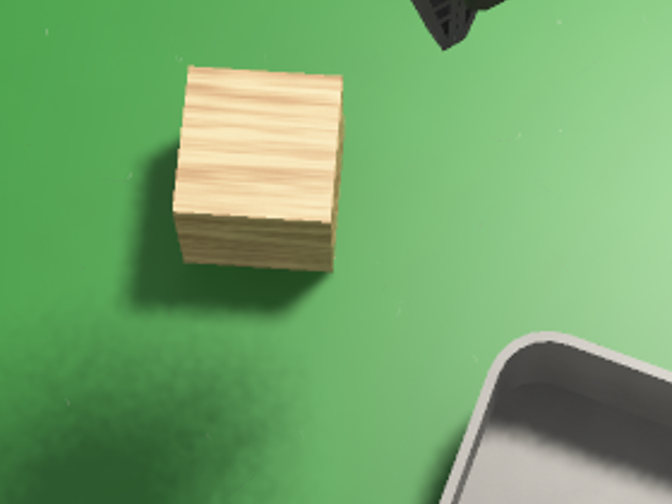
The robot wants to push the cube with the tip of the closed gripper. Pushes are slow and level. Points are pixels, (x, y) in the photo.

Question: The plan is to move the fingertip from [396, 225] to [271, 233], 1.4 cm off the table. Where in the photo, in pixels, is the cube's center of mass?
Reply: [262, 170]

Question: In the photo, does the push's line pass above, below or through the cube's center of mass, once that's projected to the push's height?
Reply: Below it

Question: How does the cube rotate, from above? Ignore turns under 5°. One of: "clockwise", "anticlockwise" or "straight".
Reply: clockwise
